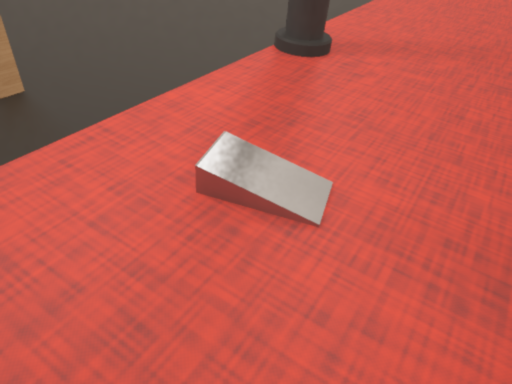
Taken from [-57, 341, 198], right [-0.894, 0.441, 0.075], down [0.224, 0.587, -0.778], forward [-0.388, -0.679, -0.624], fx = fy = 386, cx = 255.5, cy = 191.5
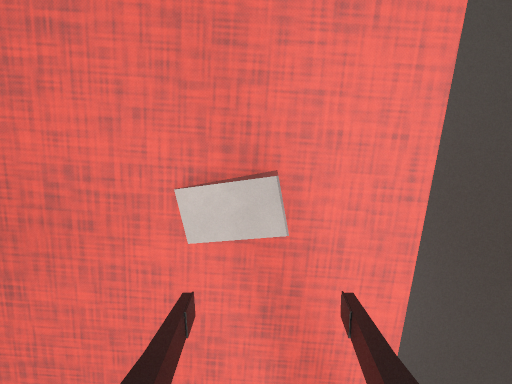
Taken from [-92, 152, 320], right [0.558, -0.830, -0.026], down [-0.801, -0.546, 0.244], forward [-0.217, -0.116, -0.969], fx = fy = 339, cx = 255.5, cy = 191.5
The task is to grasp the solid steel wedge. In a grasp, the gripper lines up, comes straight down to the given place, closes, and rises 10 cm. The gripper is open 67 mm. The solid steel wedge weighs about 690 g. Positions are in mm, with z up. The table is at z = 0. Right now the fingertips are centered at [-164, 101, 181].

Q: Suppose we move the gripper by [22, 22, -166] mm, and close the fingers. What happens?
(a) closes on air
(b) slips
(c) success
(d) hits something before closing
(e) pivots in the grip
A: b

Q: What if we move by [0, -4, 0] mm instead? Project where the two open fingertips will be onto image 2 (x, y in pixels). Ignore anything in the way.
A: [201, 307] and [347, 307]

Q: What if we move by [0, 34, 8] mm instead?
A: [123, 274] and [280, 273]

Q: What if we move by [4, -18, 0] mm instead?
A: [231, 316] and [377, 316]

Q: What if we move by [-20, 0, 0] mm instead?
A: [173, 334] and [314, 334]

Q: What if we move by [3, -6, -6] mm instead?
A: [211, 298] and [351, 298]

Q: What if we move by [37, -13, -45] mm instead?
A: [263, 223] and [381, 222]

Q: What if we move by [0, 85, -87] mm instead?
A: [114, 167] and [211, 166]
